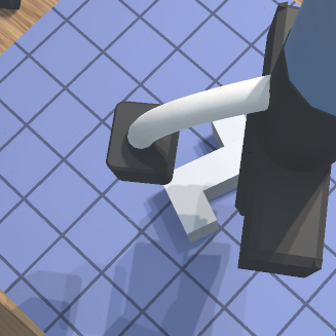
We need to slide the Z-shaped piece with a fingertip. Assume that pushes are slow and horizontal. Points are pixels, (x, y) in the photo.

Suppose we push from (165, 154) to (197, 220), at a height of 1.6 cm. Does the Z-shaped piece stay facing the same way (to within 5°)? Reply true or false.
false
